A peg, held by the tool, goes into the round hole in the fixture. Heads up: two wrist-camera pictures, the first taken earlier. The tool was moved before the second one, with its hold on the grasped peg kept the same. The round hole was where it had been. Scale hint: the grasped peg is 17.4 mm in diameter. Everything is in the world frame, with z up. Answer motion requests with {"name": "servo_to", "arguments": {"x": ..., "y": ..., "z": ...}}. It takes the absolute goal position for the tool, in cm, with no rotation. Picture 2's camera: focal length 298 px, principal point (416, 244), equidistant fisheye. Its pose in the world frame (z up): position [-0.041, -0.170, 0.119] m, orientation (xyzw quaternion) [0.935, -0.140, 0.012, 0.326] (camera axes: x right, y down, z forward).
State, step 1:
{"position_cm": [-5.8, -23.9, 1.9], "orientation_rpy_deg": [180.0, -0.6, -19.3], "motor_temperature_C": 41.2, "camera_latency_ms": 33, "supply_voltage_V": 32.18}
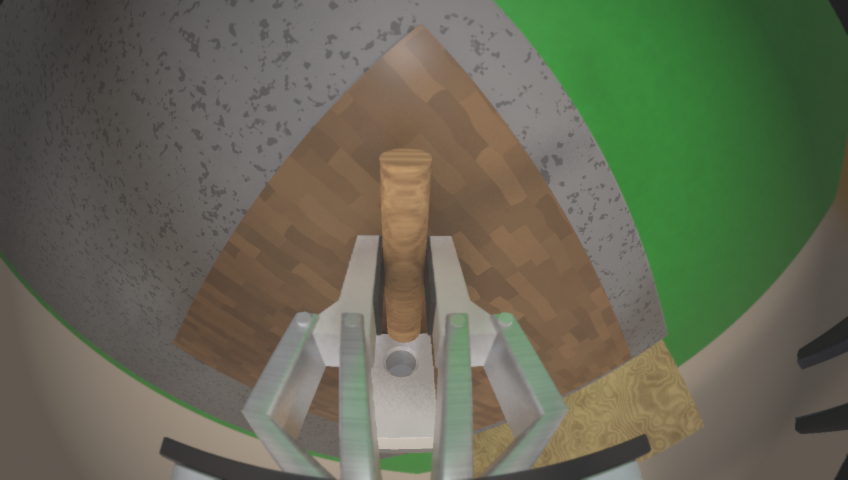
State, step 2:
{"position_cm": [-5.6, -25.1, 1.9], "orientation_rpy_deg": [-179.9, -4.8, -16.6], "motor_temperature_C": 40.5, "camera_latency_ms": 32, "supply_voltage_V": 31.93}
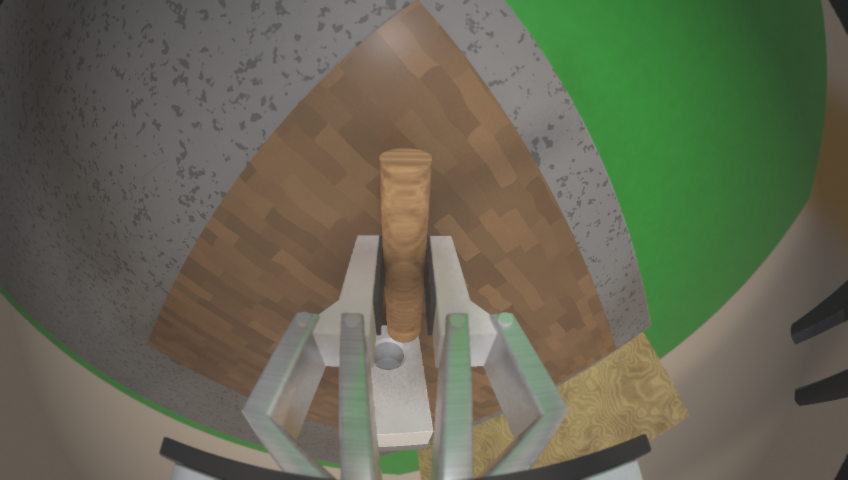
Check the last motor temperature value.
40.5 C

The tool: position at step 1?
[-5.8, -23.9, 1.9]

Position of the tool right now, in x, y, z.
[-5.6, -25.1, 1.9]
